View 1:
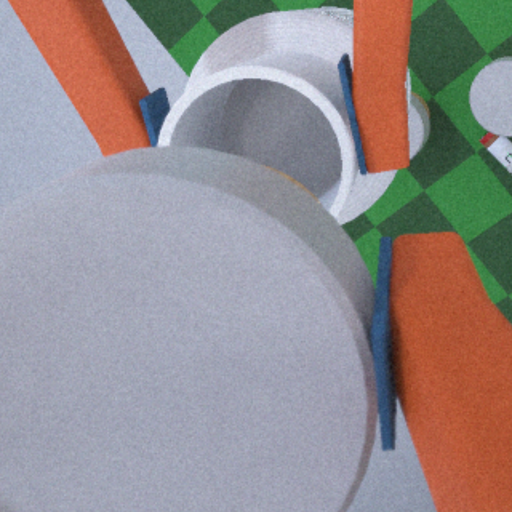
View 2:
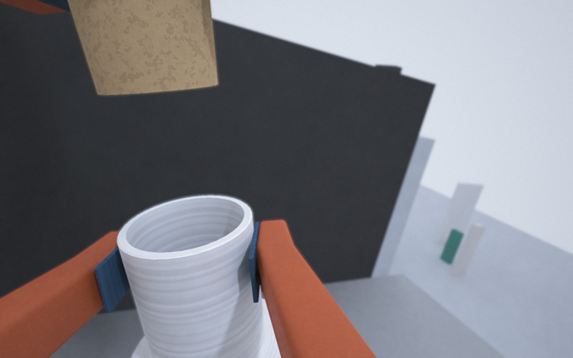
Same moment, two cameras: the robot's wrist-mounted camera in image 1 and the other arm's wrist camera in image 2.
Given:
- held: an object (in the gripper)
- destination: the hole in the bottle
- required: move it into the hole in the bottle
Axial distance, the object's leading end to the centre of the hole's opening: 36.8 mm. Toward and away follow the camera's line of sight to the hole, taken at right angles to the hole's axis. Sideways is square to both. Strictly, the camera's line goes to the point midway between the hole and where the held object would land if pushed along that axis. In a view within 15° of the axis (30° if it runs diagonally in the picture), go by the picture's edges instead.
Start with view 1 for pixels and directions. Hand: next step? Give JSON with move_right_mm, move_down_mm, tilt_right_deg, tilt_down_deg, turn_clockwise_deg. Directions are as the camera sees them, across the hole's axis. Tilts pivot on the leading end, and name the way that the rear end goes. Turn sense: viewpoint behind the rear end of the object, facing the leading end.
{"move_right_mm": -4.4, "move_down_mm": -7.4, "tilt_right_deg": 0, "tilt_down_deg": 0, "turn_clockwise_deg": 0}
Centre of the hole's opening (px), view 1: [255, 165]
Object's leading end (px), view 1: [238, 262]
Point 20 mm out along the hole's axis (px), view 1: [231, 188]
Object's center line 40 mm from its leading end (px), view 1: [154, 385]
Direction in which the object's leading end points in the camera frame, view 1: [-0.02, -0.18, 0.98]
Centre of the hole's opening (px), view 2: [187, 220]
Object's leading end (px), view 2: [161, 88]
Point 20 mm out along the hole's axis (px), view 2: [174, 154]
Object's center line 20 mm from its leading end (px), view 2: [144, 6]
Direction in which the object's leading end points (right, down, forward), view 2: [0.06, 0.93, 0.36]
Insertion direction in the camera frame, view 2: [0.06, 0.93, 0.36]
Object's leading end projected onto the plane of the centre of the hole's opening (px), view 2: [185, 209]
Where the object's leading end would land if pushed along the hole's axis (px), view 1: [279, 202]
